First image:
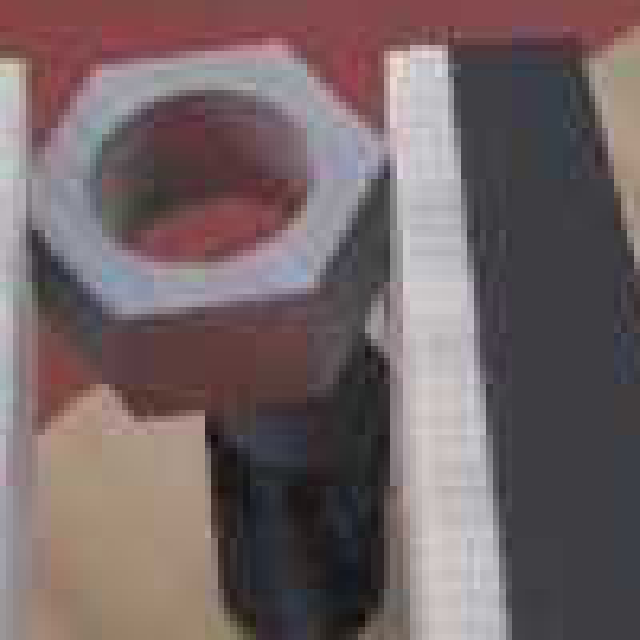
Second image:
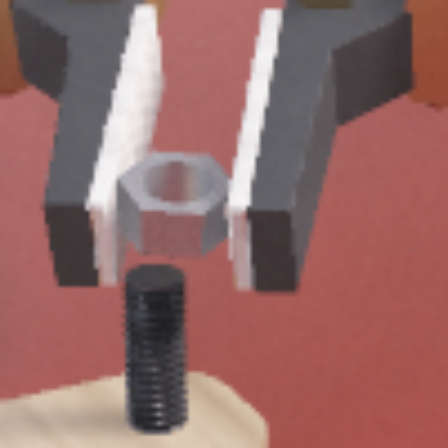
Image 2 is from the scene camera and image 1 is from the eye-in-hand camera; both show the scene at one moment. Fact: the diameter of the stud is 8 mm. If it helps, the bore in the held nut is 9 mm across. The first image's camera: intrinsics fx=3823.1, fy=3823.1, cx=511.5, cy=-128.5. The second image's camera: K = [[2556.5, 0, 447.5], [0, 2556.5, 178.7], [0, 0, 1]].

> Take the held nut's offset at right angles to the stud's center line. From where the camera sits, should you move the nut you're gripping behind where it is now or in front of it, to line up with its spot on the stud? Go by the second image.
Behind

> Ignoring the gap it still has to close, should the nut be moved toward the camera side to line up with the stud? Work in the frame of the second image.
No

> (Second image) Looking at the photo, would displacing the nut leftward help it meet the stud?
Yes

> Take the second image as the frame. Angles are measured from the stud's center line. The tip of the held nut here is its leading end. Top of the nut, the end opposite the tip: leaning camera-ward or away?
Camera-ward

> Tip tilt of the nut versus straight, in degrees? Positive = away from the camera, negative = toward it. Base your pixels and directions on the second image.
+13°
